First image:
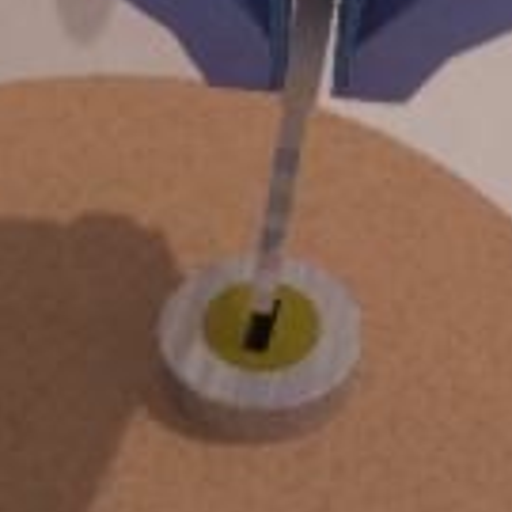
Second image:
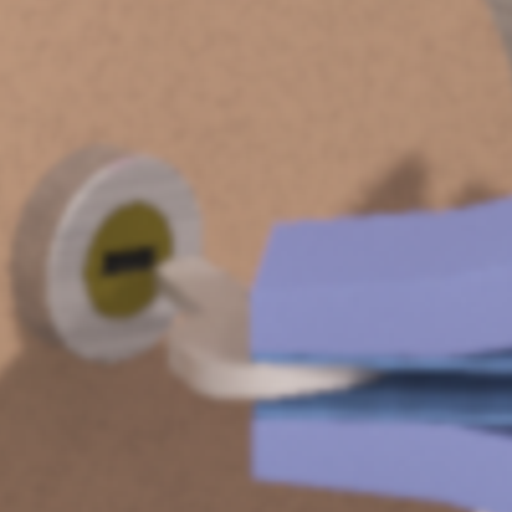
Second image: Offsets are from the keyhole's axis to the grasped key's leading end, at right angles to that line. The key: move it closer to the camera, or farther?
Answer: Closer
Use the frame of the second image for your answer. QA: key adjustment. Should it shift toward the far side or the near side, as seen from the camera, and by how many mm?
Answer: Near side, 2.5 mm
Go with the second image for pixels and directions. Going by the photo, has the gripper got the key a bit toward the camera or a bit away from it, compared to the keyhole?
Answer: A bit away from the camera, 2.5 mm.
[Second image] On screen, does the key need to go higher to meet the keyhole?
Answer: No
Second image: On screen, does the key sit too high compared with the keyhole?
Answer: Yes
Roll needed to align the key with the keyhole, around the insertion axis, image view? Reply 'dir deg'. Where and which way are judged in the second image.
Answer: cw 8
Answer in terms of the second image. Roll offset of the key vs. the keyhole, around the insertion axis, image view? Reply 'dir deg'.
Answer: ccw 8
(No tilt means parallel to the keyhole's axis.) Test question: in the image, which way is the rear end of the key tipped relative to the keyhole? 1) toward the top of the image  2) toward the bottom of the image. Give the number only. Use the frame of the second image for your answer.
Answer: 2
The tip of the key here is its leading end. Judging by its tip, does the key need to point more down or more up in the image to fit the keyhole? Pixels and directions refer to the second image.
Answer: down
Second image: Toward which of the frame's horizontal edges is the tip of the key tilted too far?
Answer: Toward the top edge
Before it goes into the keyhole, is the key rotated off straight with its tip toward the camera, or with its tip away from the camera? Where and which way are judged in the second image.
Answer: It's rotated with its tip away from the camera.
